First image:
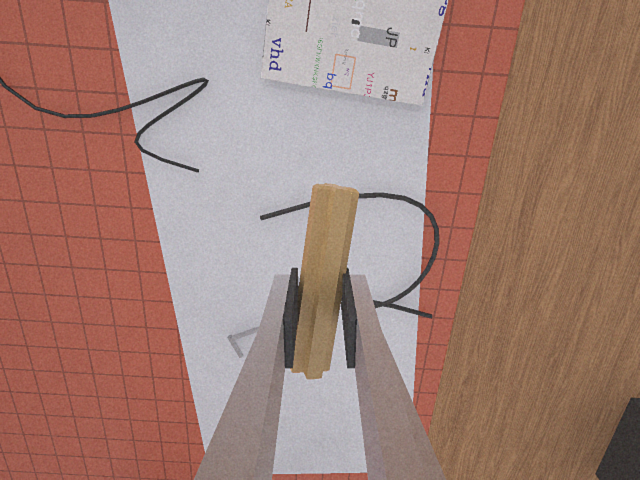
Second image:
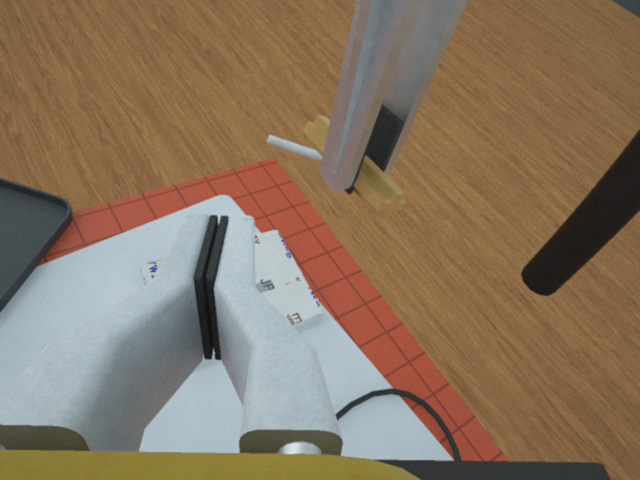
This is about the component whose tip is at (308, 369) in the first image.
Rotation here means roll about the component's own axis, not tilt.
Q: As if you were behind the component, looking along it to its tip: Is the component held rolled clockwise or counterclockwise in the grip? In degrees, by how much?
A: 17 degrees counterclockwise
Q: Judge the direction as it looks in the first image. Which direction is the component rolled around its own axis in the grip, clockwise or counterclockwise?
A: Counterclockwise
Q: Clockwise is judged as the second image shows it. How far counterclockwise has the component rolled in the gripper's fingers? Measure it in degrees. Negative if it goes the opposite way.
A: -17
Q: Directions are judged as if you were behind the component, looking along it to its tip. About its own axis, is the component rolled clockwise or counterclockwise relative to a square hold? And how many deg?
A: 17 degrees counterclockwise
